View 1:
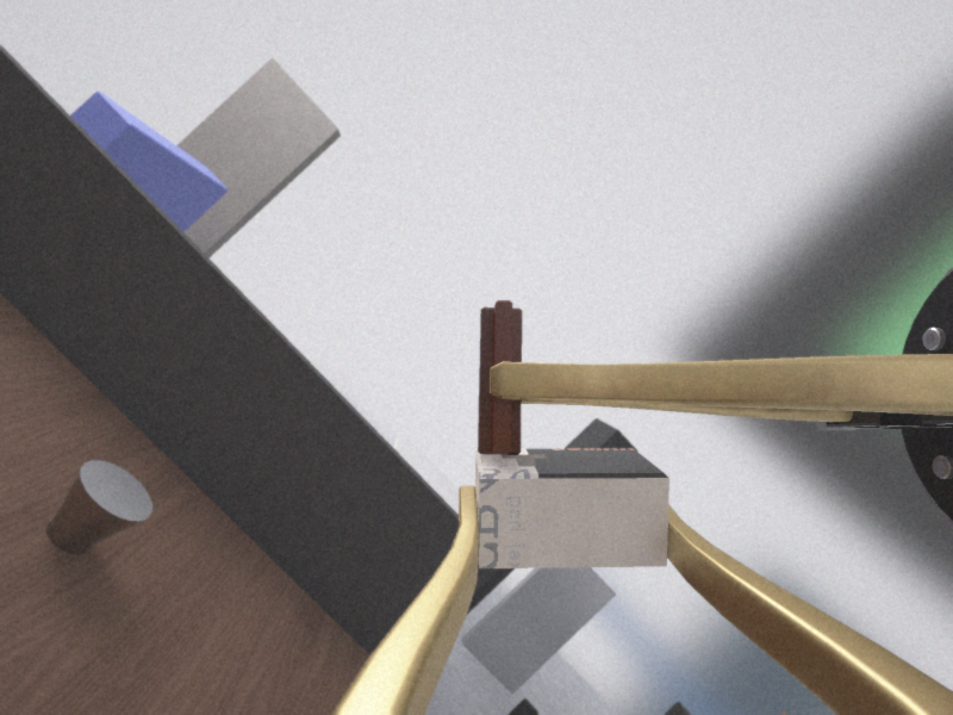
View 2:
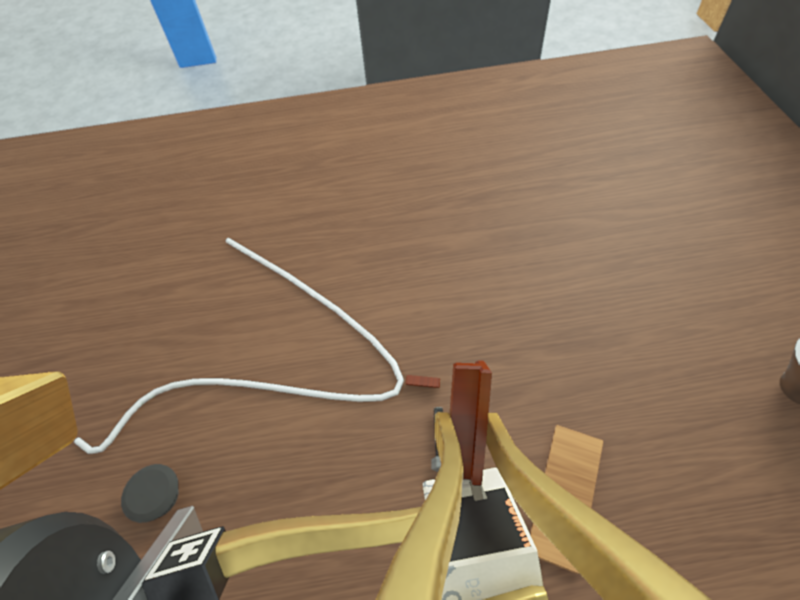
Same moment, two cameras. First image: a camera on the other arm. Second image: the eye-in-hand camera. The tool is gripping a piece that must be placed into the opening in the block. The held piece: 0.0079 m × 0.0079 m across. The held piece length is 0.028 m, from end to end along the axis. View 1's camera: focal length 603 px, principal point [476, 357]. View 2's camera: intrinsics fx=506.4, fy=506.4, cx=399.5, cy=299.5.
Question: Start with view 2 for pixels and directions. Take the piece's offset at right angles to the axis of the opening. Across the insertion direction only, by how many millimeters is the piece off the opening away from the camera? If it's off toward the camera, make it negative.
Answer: +4.7 mm
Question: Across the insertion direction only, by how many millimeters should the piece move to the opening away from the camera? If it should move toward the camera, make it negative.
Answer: -4.7 mm
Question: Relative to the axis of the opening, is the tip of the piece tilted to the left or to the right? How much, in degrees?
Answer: left, 14 deg
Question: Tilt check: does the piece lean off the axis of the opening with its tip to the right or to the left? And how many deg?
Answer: left, 14 deg
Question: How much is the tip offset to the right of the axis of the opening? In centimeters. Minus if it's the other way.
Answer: -0.01
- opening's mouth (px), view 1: [525, 460]
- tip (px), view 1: [500, 454]
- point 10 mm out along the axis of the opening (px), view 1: [526, 405]
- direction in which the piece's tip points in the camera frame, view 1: [-0.02, 0.99, -0.16]
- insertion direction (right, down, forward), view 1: [0.00, 1.00, 0.08]
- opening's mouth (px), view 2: [465, 492]
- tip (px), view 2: [462, 477]
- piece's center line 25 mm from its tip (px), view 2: [470, 376]
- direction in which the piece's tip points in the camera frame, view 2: [-0.05, 0.98, 0.17]
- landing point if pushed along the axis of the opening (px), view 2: [463, 481]
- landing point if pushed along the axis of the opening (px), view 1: [500, 460]
